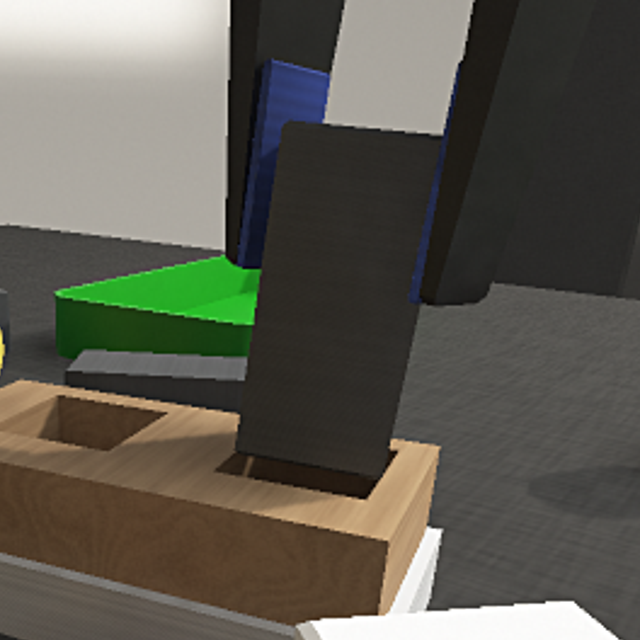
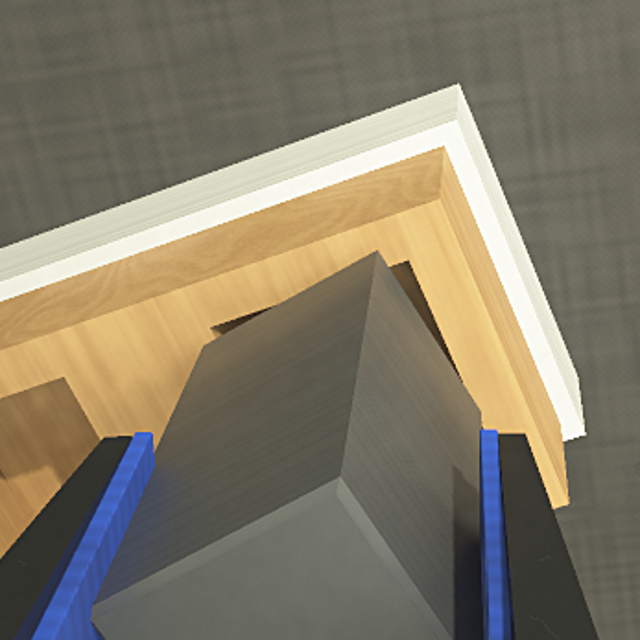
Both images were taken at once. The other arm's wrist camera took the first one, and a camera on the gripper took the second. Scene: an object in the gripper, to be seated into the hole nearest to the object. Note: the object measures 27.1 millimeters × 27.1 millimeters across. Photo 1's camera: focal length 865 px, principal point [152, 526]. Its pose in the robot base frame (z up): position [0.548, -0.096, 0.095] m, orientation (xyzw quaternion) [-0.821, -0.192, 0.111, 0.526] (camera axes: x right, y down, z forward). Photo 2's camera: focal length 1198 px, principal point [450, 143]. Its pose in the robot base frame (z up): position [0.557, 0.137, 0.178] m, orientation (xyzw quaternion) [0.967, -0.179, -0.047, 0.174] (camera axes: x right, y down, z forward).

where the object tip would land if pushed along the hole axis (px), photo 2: [345, 368]
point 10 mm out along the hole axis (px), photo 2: [342, 423]

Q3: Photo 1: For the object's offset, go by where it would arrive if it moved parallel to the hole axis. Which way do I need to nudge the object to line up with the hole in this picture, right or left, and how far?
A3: Left, 0.7 mm

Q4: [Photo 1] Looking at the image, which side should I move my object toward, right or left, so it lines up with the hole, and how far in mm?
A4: Left, 0.7 mm
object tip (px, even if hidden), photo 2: [344, 375]
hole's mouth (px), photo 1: [309, 460]
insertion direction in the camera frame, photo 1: [-0.02, 0.91, 0.42]
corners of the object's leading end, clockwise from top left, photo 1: [261, 422], [382, 443], [377, 480], [239, 454]
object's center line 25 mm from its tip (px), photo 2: [325, 475]

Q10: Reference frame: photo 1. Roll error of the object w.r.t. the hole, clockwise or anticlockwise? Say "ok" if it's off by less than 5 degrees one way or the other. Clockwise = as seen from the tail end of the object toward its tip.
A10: anticlockwise

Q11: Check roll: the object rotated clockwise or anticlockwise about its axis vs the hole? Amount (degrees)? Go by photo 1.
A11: anticlockwise, 9 degrees

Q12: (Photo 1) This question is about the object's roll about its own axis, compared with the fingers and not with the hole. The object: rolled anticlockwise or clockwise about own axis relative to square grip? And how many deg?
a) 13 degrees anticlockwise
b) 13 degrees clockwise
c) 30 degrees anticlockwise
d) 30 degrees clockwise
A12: c
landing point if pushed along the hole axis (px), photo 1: [313, 457]

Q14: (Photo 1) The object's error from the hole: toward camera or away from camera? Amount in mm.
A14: Away from camera, 2.1 mm.

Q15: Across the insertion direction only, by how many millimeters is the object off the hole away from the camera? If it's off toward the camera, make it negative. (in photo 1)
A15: +2.1 mm

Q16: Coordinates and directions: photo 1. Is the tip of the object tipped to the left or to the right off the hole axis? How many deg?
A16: left, 4 degrees
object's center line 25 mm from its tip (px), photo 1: [338, 319]
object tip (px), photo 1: [314, 448]
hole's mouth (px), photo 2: [350, 382]

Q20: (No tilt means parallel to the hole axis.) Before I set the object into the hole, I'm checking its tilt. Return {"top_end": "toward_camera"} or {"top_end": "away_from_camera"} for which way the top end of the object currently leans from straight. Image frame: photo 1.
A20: {"top_end": "away_from_camera"}
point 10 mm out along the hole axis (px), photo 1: [314, 411]
